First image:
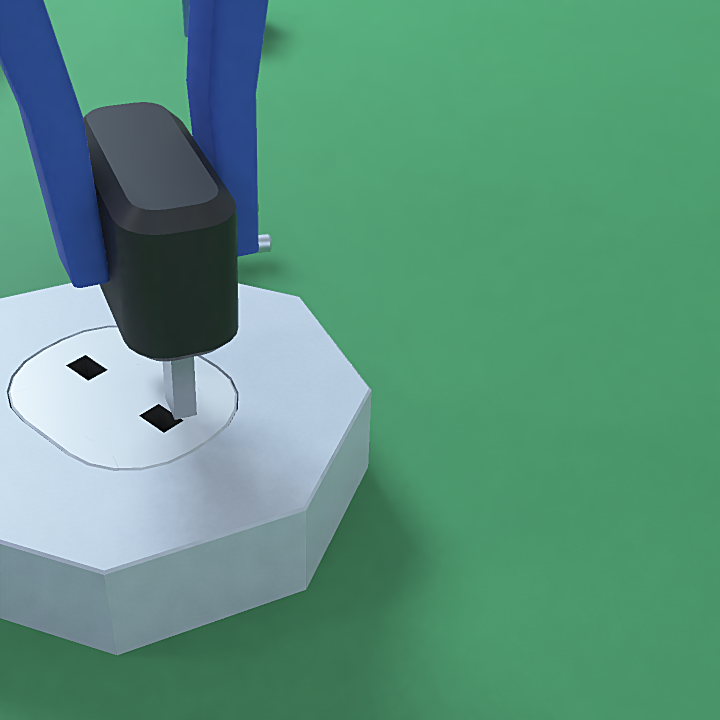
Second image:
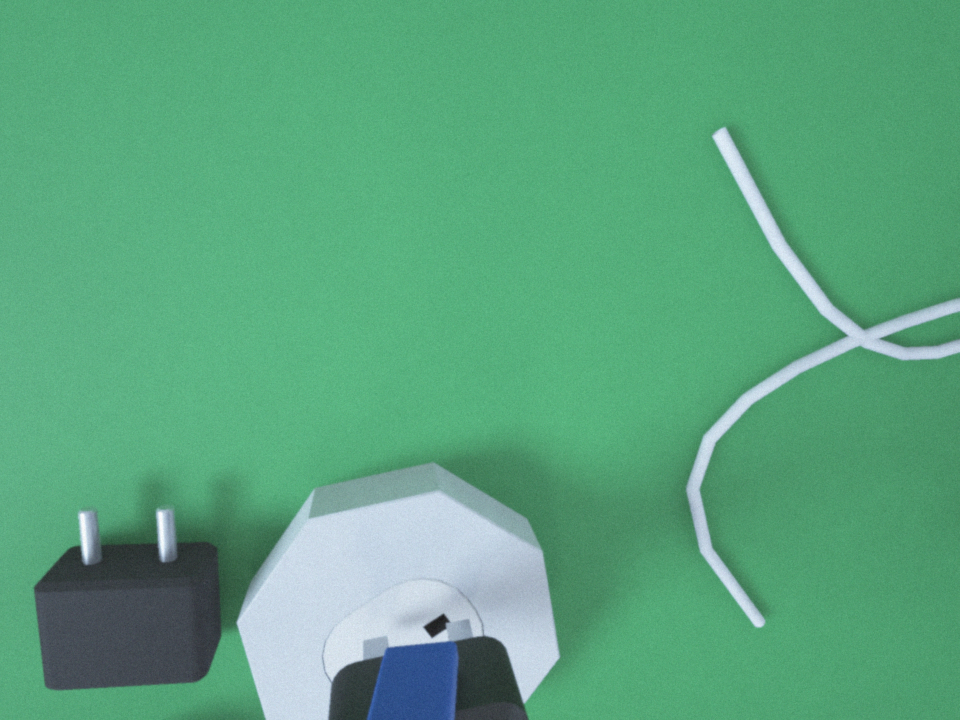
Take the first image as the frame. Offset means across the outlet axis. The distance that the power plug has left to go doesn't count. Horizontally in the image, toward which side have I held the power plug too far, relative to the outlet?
The right.

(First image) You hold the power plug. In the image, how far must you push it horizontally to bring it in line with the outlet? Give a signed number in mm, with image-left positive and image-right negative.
+7.9 mm

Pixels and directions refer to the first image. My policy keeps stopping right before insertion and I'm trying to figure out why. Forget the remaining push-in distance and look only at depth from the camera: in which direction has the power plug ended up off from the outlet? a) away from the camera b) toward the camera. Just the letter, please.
b

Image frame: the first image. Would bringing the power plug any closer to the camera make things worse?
Yes

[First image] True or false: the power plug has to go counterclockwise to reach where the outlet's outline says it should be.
True.

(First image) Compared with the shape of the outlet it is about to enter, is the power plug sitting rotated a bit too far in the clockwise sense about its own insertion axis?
Yes
